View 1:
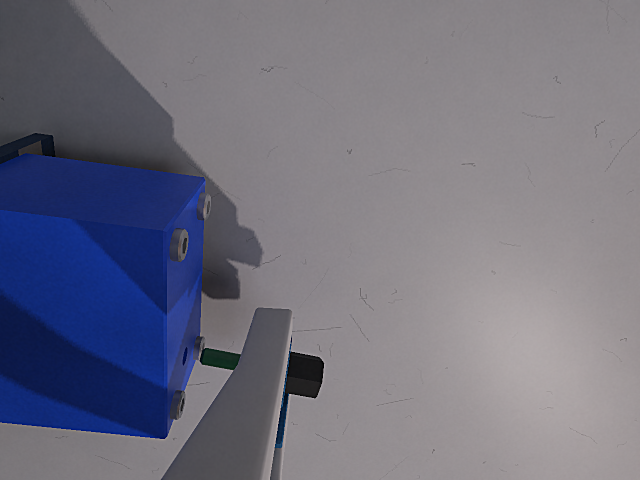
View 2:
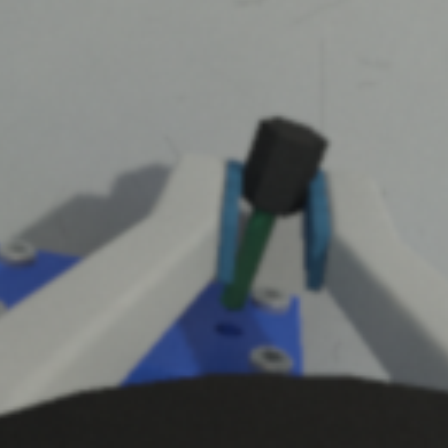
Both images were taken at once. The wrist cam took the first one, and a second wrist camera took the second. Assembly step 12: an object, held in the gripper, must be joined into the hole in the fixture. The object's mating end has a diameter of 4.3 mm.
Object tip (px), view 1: (201, 355)
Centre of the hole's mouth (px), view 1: (185, 356)
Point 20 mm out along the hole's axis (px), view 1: (263, 365)
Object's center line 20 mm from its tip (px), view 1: (277, 369)
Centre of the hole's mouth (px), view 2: (228, 330)
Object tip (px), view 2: (230, 307)
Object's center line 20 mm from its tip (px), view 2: (271, 195)
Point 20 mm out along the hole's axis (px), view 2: (253, 217)
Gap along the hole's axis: 3.9 mm
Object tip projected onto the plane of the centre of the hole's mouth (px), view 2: (226, 328)
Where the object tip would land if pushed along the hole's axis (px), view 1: (185, 353)
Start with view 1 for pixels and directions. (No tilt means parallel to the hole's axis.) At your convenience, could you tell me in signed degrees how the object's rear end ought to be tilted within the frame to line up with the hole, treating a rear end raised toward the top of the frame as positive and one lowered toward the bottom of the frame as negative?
+4°
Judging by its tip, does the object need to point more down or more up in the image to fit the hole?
down
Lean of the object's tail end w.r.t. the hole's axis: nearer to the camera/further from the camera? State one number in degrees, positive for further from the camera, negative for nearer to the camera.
7
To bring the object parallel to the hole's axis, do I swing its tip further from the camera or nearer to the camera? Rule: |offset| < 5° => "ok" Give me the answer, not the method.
Further
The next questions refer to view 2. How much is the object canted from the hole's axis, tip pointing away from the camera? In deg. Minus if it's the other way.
-3
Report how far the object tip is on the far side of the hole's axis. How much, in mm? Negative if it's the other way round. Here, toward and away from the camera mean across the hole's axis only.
0.4
